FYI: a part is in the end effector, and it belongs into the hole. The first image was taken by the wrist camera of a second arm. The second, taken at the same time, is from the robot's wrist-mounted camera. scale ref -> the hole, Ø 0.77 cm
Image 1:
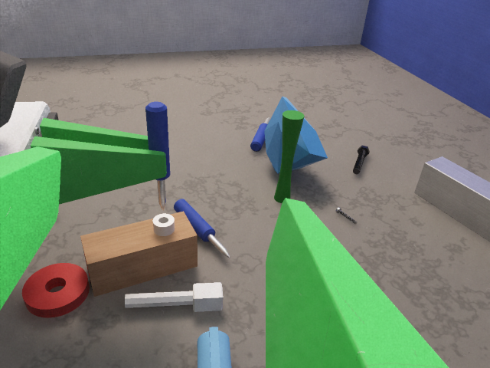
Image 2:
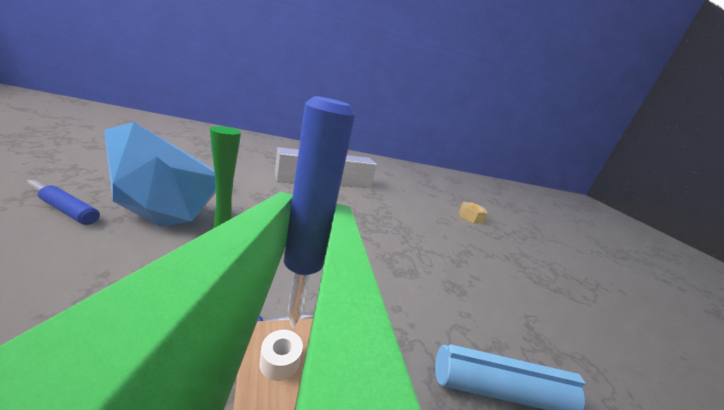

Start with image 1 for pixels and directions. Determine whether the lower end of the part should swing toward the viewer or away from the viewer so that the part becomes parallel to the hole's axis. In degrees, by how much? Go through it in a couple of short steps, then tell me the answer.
Lower end at (162,210)
50 mm back along its center line: (159,153)
If it were straight, that would be at (159,153)
The difference has a component of 0.0 px away from the viewer
At about 0.74 px/mm, that's 0.0 / 0.74 = 0.0 mm
Its tail end leans asin(0.0 / 50) = 0° that way
Answer: 0°

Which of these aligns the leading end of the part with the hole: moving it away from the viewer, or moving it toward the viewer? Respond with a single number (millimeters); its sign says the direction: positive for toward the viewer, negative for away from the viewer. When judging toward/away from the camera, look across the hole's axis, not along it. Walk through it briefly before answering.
Image 1: lower end at (162,210), hole at (163,220)
Image 2: lower end at (292,327), hole at (282,346)
Let g be the gap along the axis, d the offset away from image 1's camera, and s the offset to the right in image 1
s ≈ -0.1 mm
In image 1 it looks 7.2 mm out along the axis: 0.78 g + 0.63 d = 7.2
In image 2 it looks 2.7 mm across the axis (right is positive): -1.0 d + 0.09 s = 2.7
Solving: g = 11.4 mm, d = -2.7 mm
Answer: -2.7

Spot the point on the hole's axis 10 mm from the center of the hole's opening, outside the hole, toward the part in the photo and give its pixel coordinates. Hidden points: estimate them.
(162,209)

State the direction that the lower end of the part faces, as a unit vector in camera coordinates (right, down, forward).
[-0.06, 0.82, 0.56]

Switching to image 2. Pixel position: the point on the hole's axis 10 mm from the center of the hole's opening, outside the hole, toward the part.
(285,329)

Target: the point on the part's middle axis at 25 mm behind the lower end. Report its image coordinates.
(301,278)

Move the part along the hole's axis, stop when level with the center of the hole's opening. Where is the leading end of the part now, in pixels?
(289,347)

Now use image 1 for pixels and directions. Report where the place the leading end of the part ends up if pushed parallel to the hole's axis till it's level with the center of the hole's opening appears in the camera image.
(163,222)
